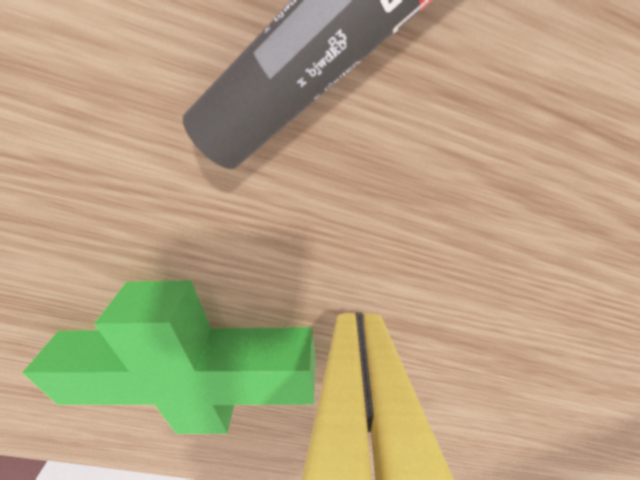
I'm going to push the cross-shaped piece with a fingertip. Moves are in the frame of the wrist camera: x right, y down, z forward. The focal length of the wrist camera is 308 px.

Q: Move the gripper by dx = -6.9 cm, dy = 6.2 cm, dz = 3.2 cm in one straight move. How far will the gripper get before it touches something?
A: About 2.1 cm
